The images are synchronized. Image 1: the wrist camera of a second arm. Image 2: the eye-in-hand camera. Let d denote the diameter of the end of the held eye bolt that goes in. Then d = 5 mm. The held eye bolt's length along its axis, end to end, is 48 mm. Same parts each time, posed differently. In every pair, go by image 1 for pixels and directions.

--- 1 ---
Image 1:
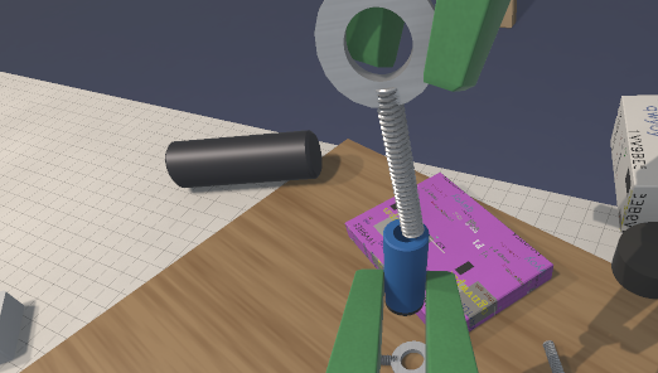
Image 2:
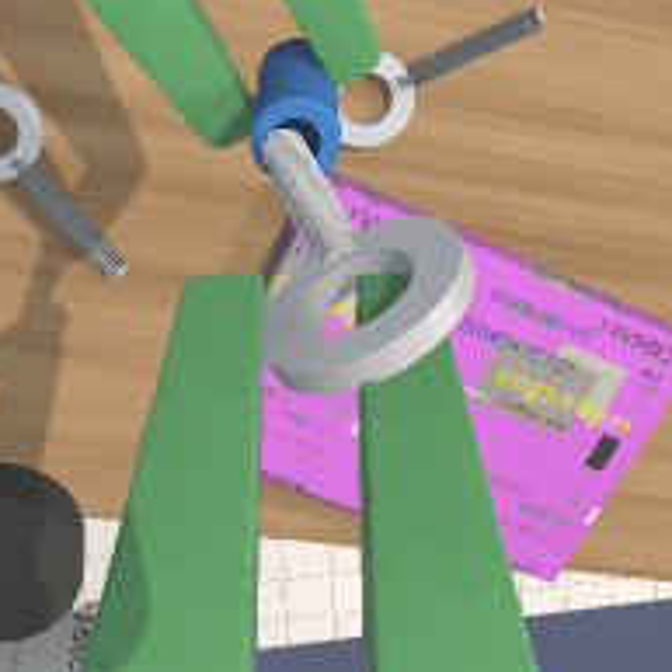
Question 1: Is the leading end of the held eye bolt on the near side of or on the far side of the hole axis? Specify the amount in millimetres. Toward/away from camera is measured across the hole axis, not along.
0.2 mm to the near side
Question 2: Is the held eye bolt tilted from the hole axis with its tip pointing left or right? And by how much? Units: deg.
10° right
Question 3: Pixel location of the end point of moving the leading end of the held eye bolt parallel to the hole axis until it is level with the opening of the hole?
[413, 233]

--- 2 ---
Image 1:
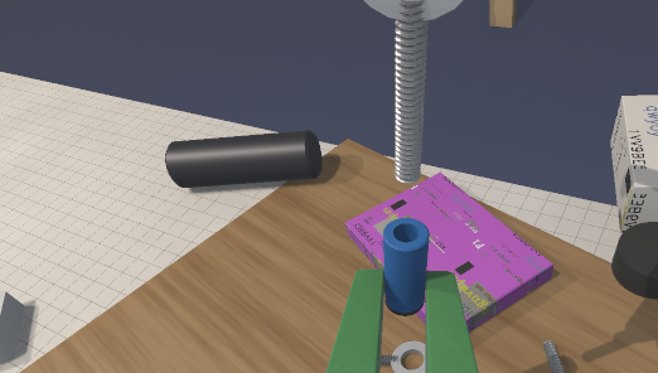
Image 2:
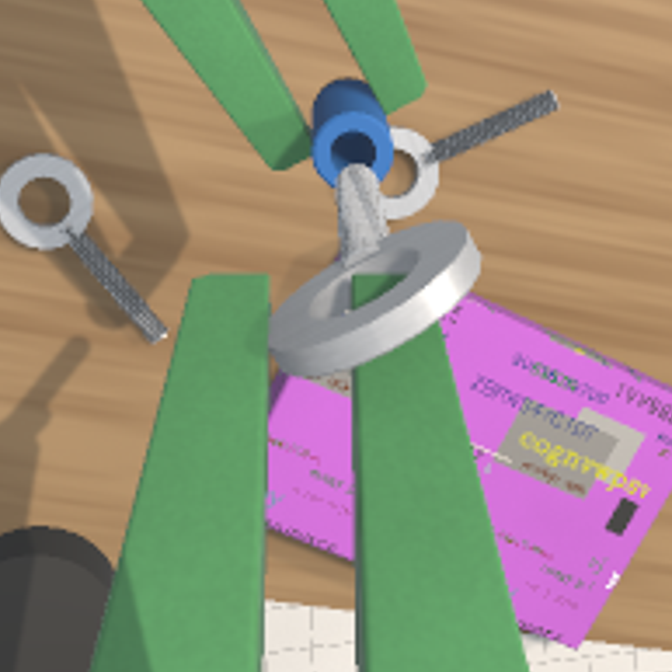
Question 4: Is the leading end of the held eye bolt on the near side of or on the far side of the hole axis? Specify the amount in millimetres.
0.0 mm
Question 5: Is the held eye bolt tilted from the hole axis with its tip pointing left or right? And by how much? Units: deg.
0°
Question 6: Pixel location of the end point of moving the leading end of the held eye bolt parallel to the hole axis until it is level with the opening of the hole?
[406, 232]

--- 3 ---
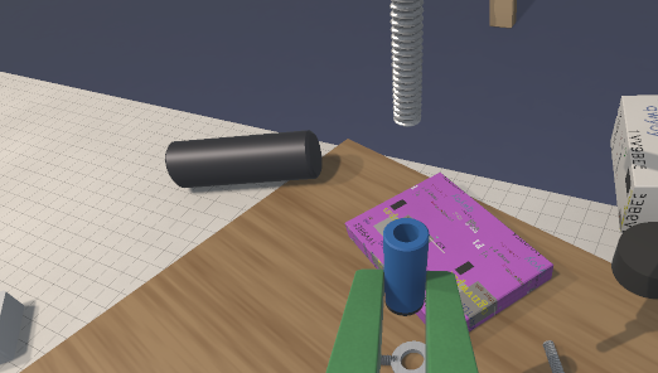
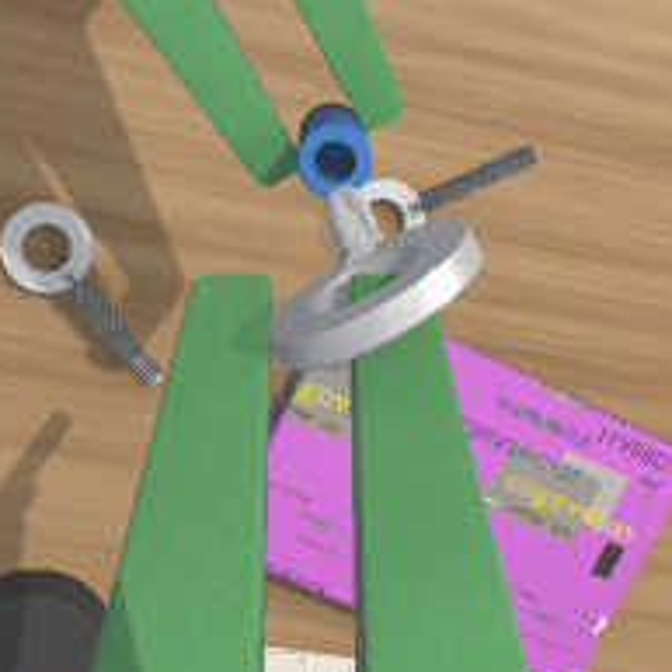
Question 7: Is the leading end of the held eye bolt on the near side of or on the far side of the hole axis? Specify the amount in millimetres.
1.4 mm to the far side
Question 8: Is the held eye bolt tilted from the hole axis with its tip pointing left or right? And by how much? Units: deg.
1° right
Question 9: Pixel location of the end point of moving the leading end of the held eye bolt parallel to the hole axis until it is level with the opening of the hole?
[405, 228]

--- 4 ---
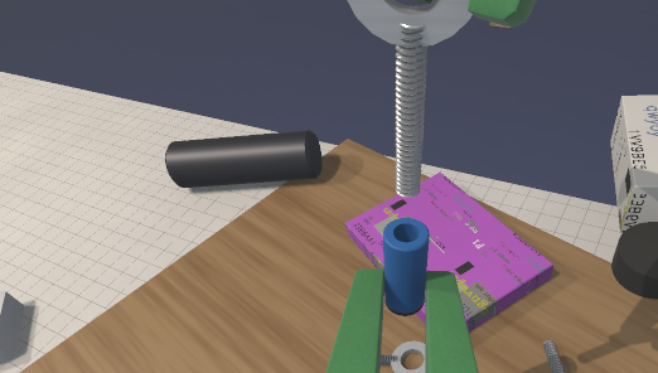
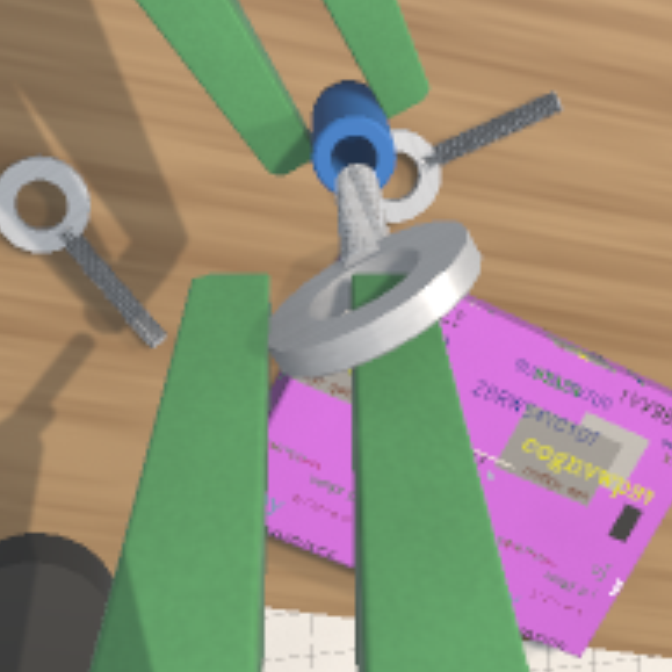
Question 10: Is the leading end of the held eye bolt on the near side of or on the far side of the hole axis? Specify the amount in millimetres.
0.2 mm to the far side
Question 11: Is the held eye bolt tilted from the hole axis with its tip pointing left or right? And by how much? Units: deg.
0°
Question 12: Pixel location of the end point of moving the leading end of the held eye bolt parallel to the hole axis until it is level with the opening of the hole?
[406, 232]

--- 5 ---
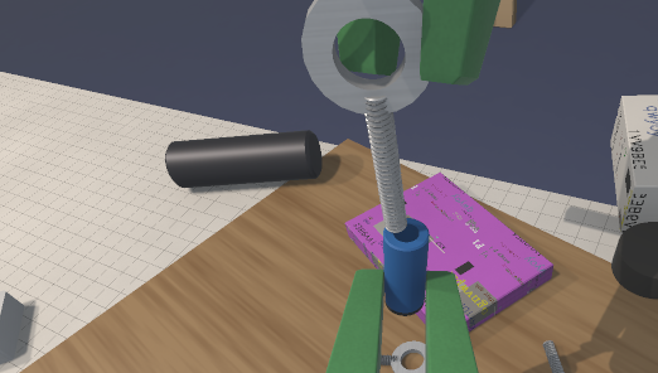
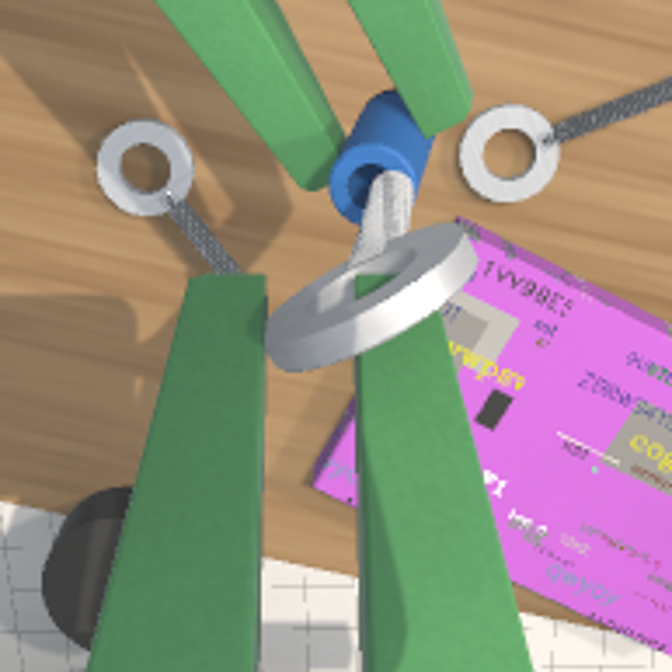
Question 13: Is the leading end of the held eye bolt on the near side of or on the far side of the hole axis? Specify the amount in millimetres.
1.1 mm to the far side
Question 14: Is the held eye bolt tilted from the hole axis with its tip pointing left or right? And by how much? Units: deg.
6° right
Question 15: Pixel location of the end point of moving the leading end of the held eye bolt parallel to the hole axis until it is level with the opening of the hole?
[396, 228]
